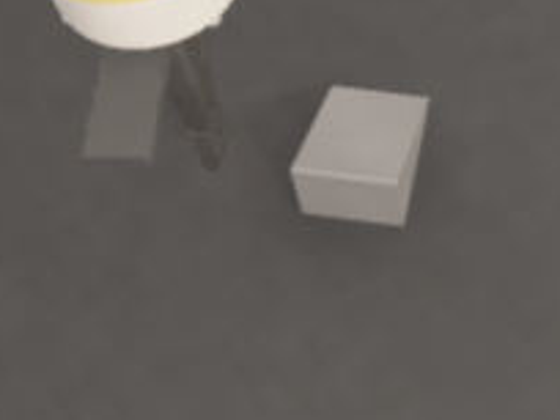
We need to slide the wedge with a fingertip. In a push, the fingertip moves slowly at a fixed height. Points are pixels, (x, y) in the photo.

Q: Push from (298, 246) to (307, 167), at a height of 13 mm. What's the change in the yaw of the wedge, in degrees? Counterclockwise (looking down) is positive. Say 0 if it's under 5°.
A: -33
